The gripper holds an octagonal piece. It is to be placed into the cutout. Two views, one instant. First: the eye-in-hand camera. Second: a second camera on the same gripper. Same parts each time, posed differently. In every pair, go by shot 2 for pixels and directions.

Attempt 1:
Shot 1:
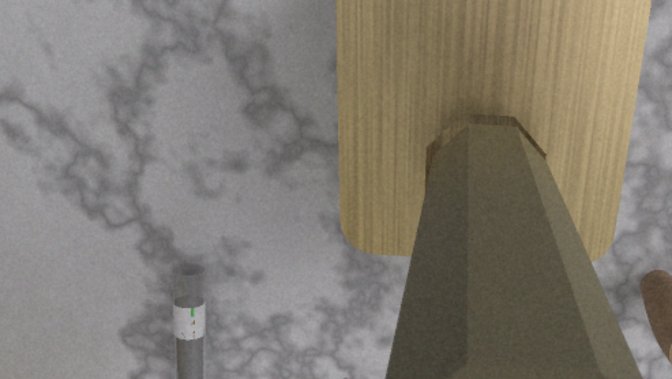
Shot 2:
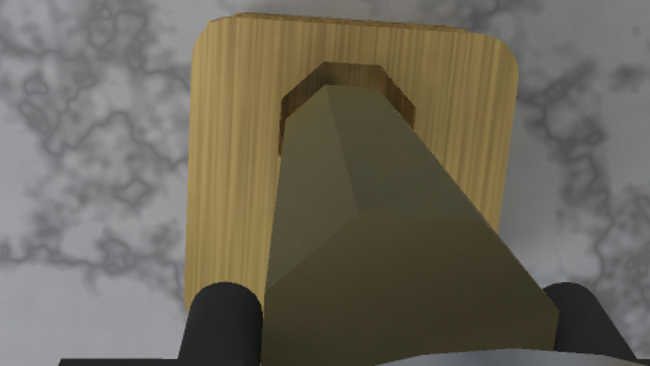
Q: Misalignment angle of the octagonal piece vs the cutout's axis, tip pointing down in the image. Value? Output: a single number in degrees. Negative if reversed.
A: 0.0

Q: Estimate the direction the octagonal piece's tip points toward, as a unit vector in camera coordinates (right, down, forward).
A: [0.00, -0.27, 0.96]

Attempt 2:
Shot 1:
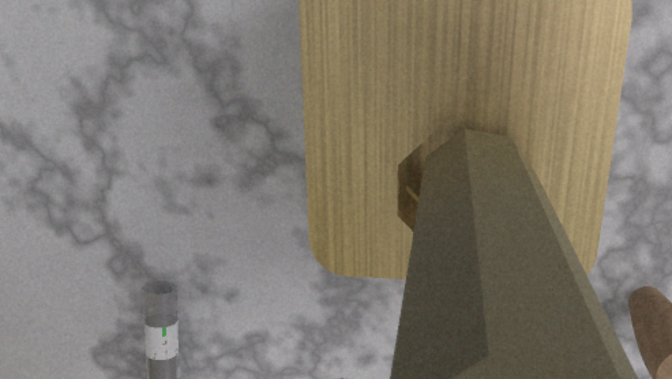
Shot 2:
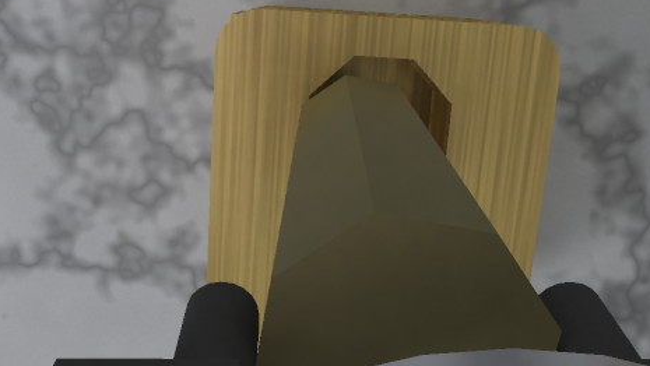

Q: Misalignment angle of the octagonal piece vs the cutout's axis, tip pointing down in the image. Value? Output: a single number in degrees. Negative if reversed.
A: -1.0

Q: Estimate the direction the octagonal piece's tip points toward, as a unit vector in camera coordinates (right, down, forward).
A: [0.03, -0.29, 0.96]

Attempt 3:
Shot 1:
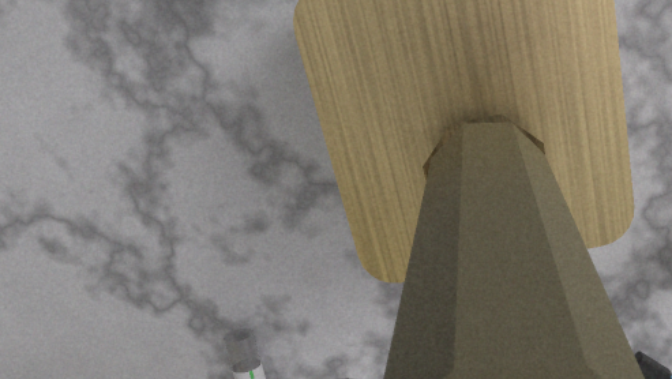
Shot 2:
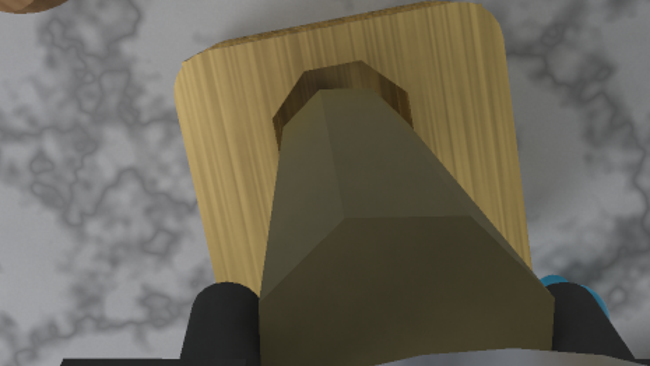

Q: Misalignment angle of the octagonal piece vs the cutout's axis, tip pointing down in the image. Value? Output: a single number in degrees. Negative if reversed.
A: 0.0

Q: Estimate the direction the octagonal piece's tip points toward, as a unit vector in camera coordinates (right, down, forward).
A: [0.00, -0.26, 0.96]

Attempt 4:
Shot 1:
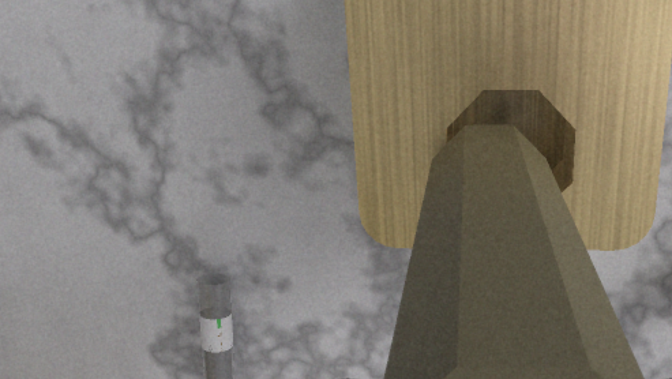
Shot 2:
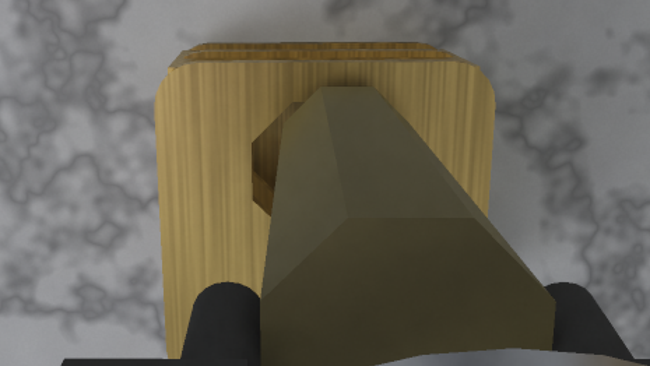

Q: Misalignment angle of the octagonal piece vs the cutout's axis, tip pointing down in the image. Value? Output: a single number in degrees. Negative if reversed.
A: +1.8

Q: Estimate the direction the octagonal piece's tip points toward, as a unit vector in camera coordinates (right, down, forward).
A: [0.00, -0.27, 0.96]

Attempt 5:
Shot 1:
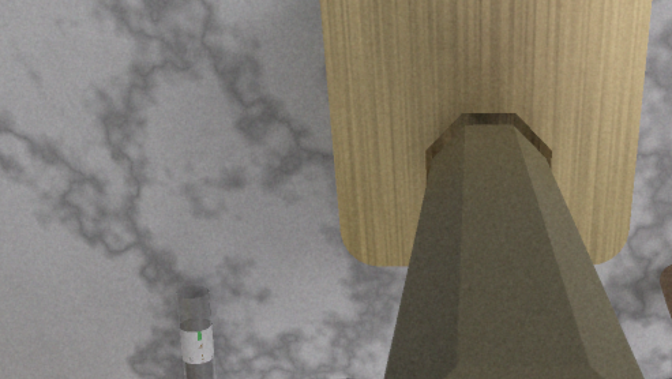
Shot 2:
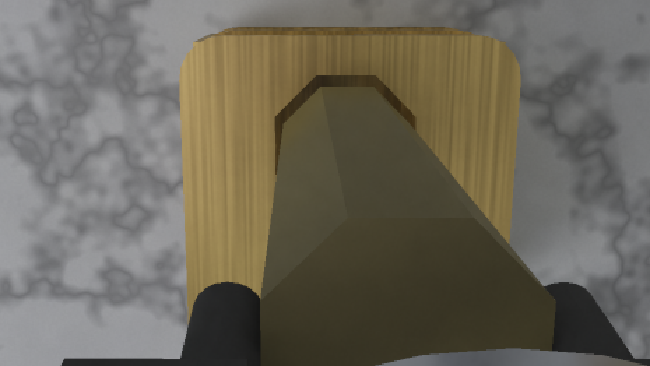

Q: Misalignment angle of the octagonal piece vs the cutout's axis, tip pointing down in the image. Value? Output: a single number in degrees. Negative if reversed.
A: 0.0

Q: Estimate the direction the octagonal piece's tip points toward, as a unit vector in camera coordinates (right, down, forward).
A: [0.00, -0.27, 0.96]
